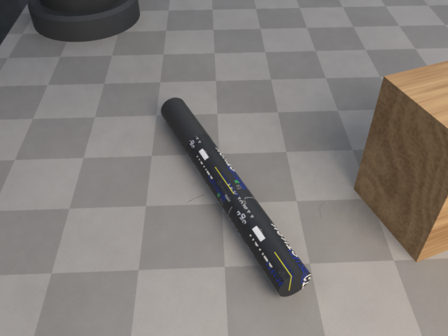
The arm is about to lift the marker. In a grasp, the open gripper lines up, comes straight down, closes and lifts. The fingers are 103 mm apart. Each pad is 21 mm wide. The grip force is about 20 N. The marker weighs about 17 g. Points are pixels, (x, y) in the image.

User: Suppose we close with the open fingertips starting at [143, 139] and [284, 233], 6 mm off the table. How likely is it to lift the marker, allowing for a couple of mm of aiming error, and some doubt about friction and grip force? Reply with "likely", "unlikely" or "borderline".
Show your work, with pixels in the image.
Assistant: Way in: a finger hits the marker at [271, 236].
Answer: unlikely
